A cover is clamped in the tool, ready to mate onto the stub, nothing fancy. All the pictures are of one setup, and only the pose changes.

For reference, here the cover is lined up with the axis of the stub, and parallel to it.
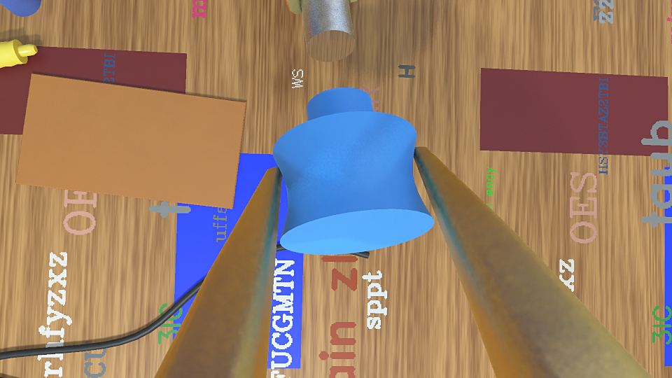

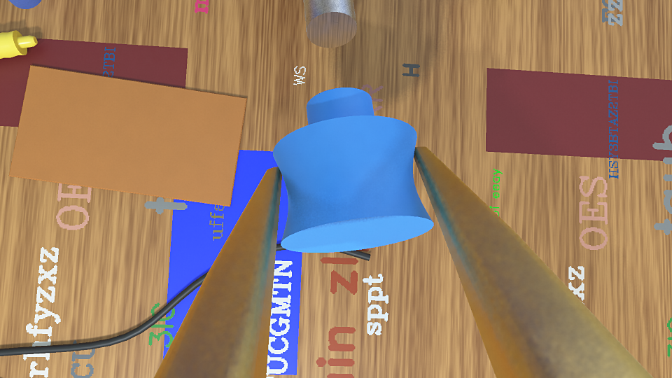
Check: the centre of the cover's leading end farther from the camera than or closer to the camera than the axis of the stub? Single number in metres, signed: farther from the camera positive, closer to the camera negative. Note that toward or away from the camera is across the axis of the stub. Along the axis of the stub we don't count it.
0.0073
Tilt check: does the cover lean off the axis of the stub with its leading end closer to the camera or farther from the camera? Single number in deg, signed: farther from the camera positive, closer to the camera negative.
-6
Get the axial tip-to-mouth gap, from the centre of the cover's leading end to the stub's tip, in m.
0.0309

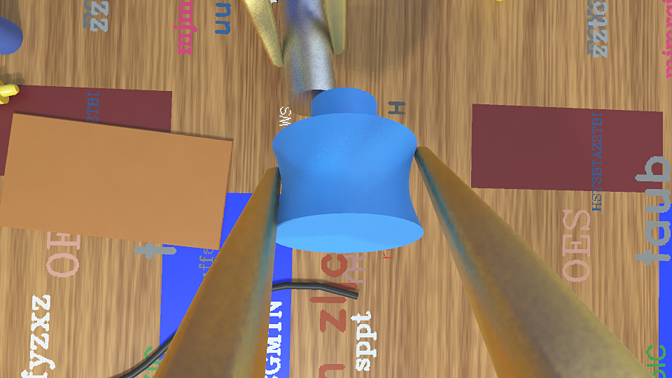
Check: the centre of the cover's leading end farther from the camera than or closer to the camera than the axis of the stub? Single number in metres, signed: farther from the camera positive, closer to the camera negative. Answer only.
-0.0035
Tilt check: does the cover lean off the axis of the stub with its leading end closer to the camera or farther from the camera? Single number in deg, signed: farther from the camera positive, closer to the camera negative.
0
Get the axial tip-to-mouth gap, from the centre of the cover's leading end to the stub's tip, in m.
0.0045
